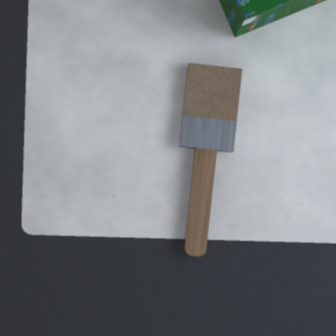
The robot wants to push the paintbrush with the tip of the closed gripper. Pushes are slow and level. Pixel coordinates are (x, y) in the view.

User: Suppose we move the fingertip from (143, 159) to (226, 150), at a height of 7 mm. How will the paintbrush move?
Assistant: It slides, and turns counterclockwise by about 15° (seen from above).
